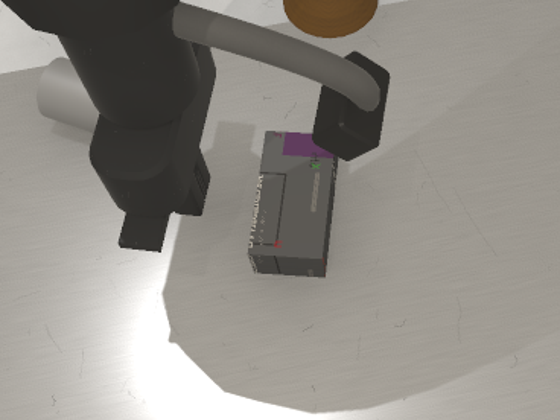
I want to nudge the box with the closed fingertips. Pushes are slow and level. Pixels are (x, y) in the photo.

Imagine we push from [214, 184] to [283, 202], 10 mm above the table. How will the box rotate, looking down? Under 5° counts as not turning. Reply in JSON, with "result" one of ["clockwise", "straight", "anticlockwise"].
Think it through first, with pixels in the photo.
In the photo, it goes mostly right.
The center of mass is at [295, 203].
The push's line passes through the center of mass.
Pushing right, through the center of mass, slides it with almost no turn.
Answer: {"result": "straight"}
